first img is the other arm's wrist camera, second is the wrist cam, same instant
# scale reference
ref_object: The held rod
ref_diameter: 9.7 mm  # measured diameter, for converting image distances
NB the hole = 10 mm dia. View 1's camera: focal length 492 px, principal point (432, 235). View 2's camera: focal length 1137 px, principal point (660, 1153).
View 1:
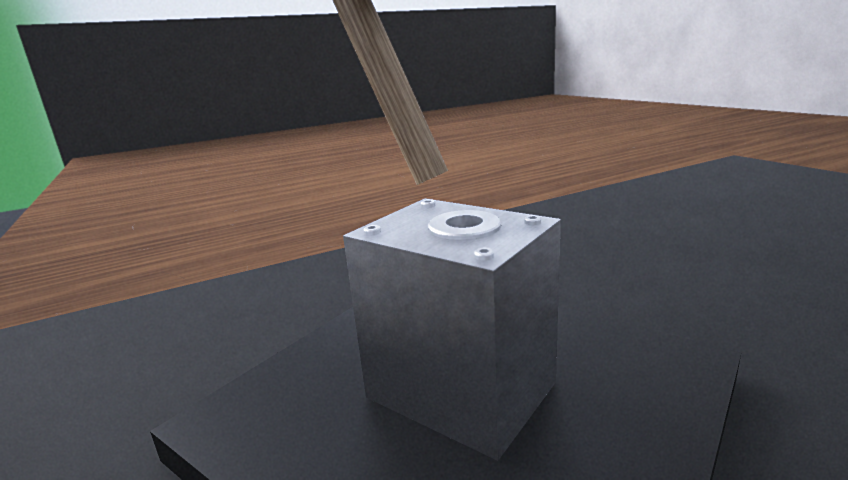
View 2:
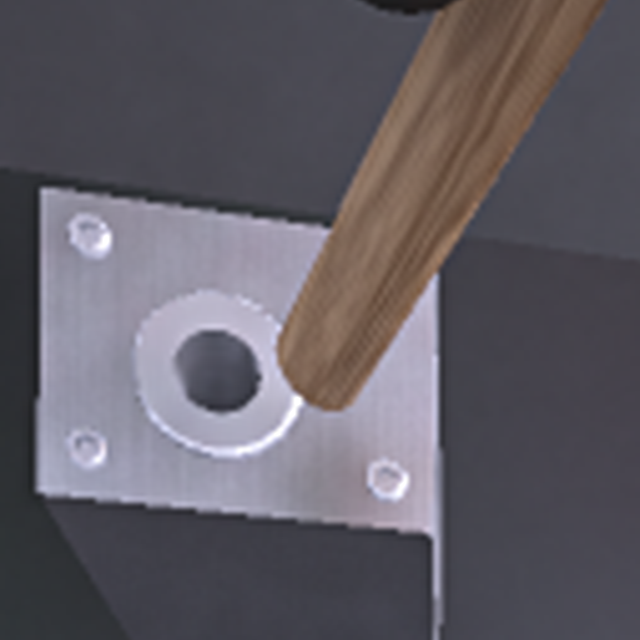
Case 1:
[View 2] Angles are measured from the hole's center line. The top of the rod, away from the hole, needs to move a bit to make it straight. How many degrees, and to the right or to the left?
25° to the left

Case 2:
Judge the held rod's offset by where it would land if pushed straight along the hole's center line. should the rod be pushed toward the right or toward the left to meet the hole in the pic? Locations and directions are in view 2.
toward the left

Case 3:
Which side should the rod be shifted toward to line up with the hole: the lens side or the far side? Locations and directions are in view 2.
the far side

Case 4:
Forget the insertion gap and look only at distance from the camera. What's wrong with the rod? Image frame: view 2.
Too close to the camera.
